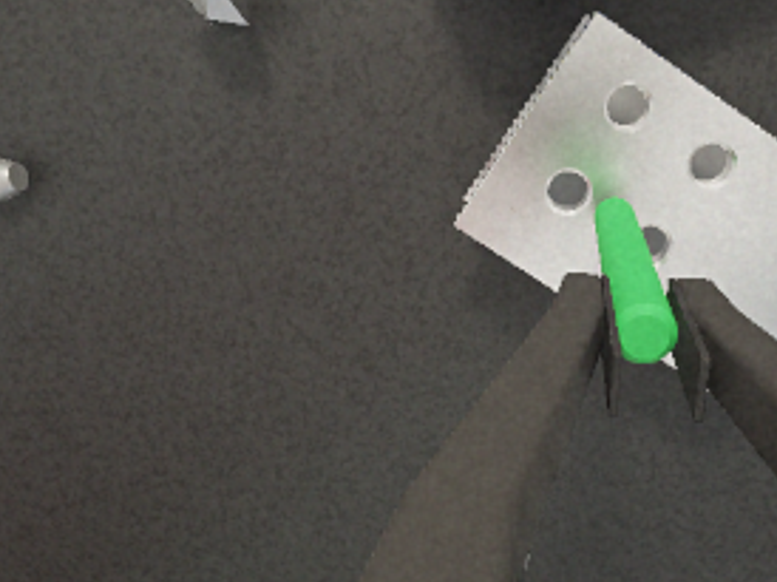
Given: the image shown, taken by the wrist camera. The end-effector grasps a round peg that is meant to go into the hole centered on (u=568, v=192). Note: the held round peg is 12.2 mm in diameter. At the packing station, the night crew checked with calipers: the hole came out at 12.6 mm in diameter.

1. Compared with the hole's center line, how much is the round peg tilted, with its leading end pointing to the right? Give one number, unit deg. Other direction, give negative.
2.8
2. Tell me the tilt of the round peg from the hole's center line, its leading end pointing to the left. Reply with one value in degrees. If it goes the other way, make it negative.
-2.8
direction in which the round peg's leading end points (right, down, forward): [0.10, -0.30, 0.95]
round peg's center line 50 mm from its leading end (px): (627, 269)
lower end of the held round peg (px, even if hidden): (614, 216)
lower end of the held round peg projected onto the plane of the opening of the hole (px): (611, 211)
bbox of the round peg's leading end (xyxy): [599, 201, 628, 230]
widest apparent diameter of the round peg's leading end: 30 px
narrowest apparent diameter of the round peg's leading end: 28 px
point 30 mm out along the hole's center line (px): (574, 215)
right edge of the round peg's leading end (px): (628, 216)
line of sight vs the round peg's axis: 15.0°
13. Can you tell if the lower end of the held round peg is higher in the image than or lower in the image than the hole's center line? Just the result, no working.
lower
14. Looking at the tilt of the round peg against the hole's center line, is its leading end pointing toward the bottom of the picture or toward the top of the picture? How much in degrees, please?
up, 0.5°
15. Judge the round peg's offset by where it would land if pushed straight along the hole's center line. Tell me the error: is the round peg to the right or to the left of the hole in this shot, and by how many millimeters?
To the right, 14 millimeters
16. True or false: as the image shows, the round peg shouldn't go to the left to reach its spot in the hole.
False
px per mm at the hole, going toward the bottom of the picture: 3.2
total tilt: 2.8°
